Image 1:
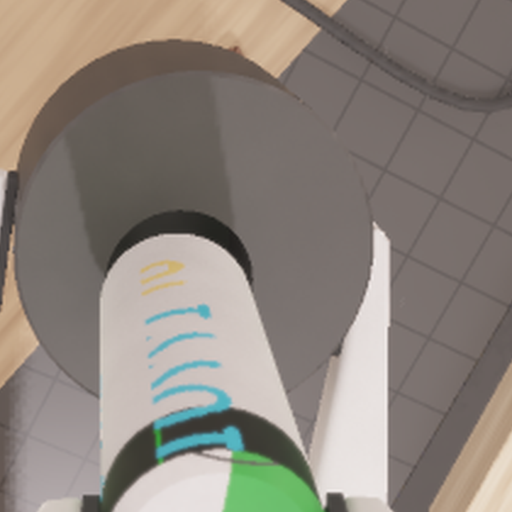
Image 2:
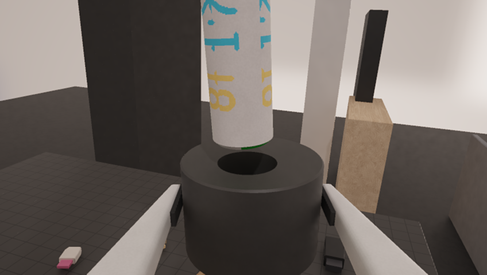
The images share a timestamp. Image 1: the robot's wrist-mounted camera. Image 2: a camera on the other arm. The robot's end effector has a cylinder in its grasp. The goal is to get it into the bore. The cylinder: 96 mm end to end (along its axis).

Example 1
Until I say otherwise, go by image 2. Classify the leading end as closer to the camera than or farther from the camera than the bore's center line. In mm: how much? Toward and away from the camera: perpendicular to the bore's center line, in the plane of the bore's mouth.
Closer, 0.8 mm
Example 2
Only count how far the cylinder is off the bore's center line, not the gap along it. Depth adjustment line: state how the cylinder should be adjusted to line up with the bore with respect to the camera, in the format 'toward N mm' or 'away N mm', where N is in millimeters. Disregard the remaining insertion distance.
away 0.8 mm
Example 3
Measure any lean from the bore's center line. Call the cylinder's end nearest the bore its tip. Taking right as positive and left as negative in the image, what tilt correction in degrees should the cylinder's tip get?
-3°
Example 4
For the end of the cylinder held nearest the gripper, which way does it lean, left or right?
left
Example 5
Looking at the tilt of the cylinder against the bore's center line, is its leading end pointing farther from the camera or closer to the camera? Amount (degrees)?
Farther, 1 deg
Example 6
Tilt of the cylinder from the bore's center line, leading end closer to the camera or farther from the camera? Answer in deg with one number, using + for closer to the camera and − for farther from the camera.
-1
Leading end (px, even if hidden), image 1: (175, 303)
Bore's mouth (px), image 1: (179, 282)
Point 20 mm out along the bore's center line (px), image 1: (191, 315)
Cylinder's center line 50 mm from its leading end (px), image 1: (193, 410)
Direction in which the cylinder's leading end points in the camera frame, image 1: [-0.06, -0.33, 0.94]
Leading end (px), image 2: (243, 140)
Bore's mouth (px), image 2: (247, 162)
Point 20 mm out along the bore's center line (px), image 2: (247, 121)
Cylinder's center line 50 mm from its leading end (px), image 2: (236, 24)
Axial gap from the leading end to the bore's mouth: 11.3 mm
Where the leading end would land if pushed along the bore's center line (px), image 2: (243, 162)
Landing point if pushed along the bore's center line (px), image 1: (168, 285)
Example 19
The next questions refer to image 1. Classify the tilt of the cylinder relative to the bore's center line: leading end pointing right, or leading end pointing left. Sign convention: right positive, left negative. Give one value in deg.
3
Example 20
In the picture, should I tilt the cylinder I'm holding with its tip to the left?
Yes
